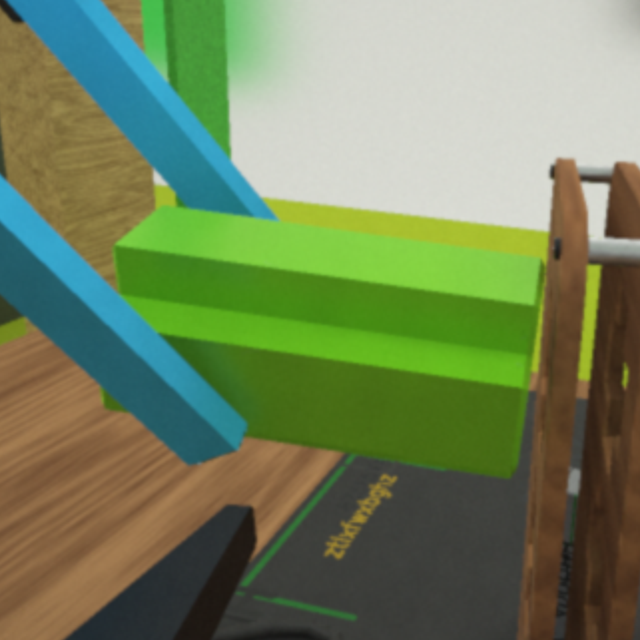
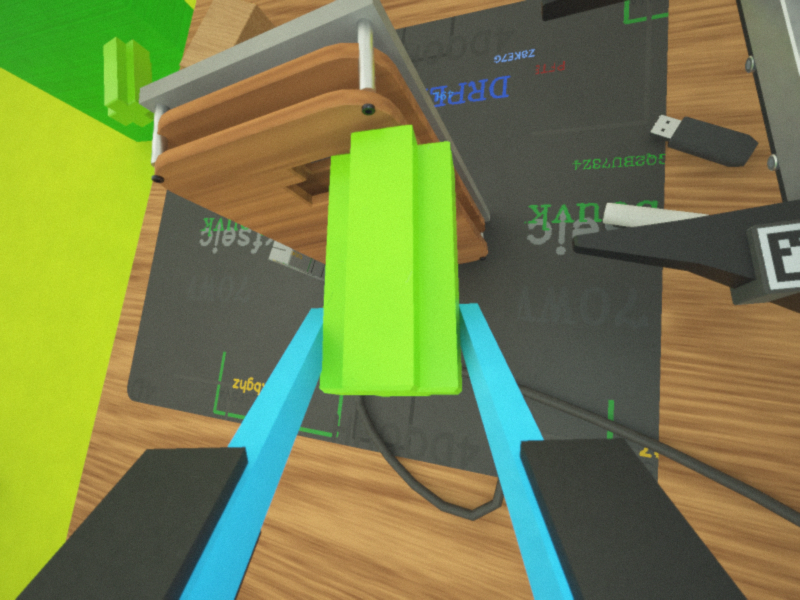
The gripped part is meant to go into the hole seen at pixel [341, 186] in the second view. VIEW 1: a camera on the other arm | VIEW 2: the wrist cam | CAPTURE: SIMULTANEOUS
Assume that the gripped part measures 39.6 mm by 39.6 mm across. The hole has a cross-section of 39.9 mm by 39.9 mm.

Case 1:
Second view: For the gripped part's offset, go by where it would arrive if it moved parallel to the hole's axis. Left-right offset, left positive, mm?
-20 mm

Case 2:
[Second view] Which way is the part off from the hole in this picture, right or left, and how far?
Right, 20 mm

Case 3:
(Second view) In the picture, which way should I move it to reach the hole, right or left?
left

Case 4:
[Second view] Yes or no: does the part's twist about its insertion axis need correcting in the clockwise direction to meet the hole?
No

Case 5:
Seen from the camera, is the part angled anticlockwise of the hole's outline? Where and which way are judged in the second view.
No

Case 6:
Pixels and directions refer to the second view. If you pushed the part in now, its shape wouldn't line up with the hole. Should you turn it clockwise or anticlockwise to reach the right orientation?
Turn it anticlockwise.

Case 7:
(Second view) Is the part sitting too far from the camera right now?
No

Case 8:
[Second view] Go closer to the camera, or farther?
Farther.

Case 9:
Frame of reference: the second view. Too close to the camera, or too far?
Too close.

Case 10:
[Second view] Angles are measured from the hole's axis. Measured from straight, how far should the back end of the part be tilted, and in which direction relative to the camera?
2°, away from the camera

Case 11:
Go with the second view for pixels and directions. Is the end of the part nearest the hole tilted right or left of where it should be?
right

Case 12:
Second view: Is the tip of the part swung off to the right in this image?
Yes.

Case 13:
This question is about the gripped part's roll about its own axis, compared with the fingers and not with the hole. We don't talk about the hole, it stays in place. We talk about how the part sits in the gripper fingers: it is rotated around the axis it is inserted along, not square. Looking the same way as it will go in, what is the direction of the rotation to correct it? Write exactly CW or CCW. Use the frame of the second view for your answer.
CW

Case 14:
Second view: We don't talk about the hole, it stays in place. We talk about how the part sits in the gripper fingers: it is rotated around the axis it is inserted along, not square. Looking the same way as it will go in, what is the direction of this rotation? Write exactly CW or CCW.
CCW
